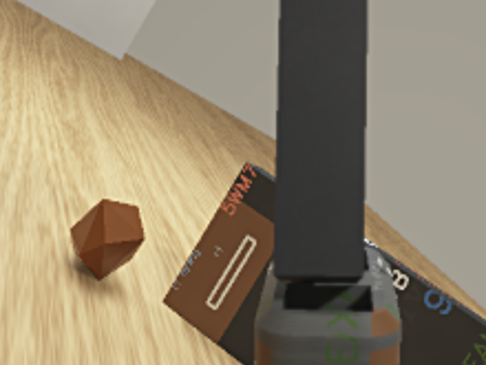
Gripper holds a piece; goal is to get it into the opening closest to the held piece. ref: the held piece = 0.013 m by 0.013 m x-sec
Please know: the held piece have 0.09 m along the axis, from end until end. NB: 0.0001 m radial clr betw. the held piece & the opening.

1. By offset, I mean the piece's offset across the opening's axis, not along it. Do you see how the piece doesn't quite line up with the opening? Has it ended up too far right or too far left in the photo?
It's ended up too far left.

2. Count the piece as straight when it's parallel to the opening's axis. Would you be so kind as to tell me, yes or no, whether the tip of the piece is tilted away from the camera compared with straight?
No

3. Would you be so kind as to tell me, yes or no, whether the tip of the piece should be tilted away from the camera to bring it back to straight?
Yes
